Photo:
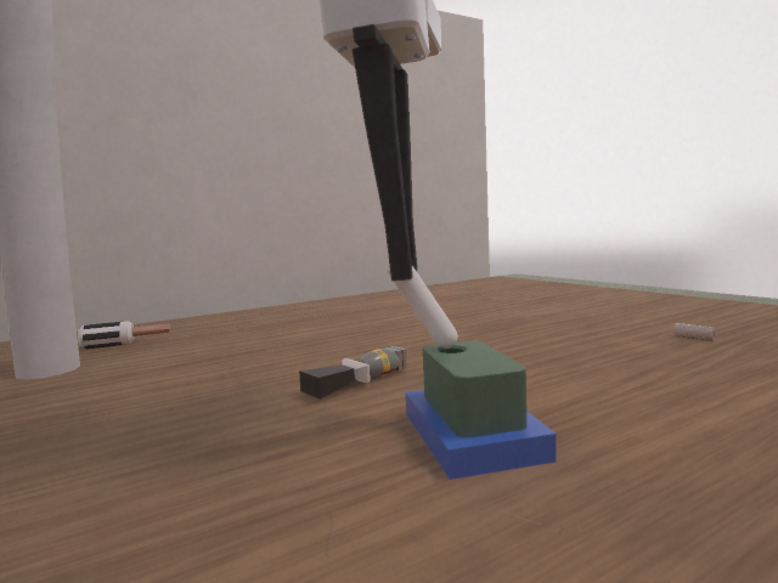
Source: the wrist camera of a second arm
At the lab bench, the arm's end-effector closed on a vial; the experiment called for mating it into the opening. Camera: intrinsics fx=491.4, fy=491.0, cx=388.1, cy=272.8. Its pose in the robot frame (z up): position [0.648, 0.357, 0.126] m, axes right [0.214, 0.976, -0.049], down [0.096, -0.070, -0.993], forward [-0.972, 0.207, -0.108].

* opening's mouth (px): [451, 349]
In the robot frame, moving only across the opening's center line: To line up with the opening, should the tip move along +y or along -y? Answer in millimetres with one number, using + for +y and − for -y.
-0.2
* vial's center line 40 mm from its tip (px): [410, 284]
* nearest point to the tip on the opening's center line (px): [451, 345]
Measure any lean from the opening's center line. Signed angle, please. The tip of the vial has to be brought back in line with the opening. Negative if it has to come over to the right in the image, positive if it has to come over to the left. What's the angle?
32°
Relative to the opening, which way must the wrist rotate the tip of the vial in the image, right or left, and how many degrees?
Left, 32 degrees
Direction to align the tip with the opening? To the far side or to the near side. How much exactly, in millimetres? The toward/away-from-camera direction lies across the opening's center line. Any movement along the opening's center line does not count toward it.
Hard to tell from this view: somewhere between 5.0 mm to the near side and 6.0 mm to the far side. A closer look or another angle would help.
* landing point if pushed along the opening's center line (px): [452, 349]
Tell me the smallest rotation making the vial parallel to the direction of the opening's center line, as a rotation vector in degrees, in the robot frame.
[-30, 12, 0]
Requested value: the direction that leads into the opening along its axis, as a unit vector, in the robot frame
[0.00, 0.00, -1.00]
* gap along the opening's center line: 1.8 mm
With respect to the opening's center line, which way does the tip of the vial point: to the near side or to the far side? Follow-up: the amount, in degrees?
near side, 2°
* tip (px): [451, 345]
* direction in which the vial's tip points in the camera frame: [0.56, 0.83, 0.00]
